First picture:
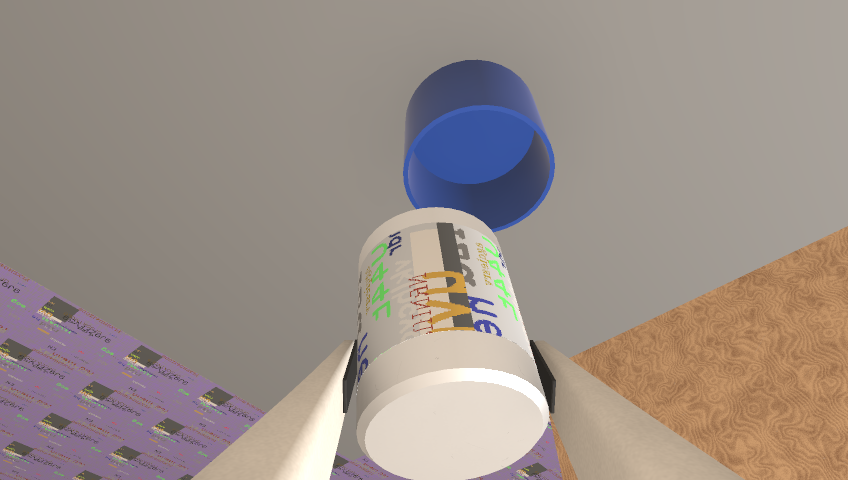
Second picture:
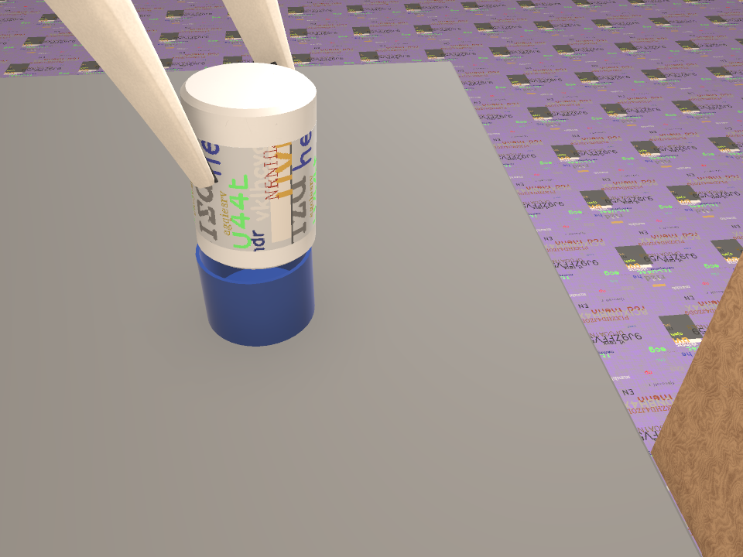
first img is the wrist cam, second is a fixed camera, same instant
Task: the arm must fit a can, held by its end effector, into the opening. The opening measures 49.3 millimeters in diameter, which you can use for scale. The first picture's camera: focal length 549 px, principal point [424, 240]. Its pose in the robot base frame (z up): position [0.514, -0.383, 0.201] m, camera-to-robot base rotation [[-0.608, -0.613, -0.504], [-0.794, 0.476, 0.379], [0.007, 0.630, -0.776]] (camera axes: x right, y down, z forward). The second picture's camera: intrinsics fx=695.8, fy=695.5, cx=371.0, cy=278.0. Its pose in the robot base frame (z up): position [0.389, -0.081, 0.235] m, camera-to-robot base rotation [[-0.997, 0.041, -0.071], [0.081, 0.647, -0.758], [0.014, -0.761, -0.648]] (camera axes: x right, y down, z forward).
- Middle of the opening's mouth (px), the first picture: [478, 175]
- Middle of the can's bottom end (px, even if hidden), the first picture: [429, 261]
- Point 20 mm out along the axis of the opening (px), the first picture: [483, 209]
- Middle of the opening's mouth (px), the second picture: [254, 246]
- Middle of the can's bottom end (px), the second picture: [257, 238]
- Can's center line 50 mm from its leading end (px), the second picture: [250, 124]
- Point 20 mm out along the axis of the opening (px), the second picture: [249, 210]
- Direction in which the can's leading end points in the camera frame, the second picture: [-0.05, 0.80, 0.59]
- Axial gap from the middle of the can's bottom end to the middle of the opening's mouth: 23.7 mm
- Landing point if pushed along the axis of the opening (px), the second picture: [262, 282]
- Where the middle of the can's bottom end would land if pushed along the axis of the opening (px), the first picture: [428, 219]
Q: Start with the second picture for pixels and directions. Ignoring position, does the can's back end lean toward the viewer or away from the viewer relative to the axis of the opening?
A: Away
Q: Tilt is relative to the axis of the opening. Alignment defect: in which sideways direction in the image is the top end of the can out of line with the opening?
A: Right
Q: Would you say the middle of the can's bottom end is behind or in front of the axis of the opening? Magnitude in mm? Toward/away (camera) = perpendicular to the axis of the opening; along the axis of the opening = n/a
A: In front, 25.6 mm
